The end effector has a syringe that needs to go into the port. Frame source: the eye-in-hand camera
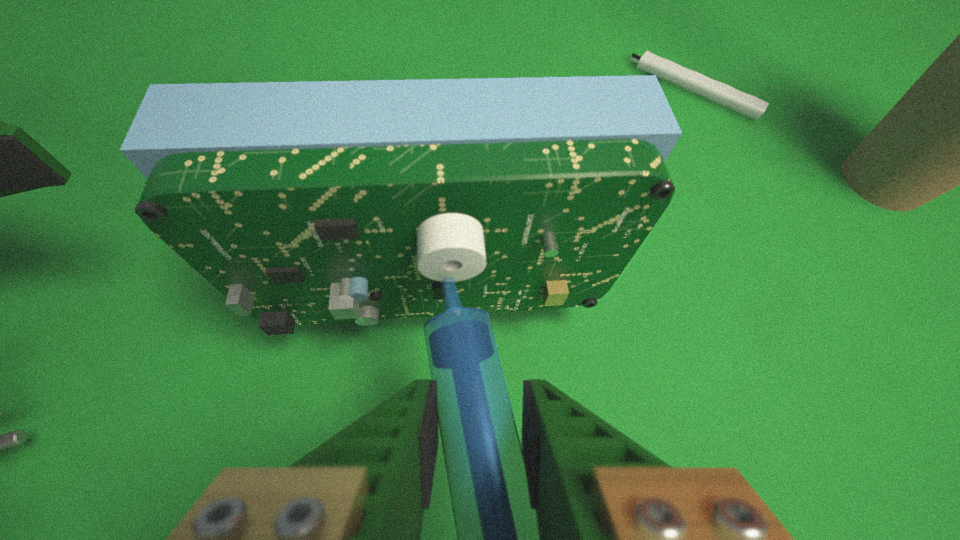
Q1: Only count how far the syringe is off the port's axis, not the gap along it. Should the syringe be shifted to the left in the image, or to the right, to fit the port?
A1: It should be shifted to the right.
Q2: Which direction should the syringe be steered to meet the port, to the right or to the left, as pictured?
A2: It should be steered to the right.
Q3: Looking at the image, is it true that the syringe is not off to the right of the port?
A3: Yes
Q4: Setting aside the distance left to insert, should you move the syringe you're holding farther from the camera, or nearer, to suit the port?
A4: Nearer
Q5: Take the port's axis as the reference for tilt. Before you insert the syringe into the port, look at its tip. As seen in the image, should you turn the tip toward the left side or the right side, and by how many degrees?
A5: The right side, 7 degrees
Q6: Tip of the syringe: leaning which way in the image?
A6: Left
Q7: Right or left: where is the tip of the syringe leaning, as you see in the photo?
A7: left
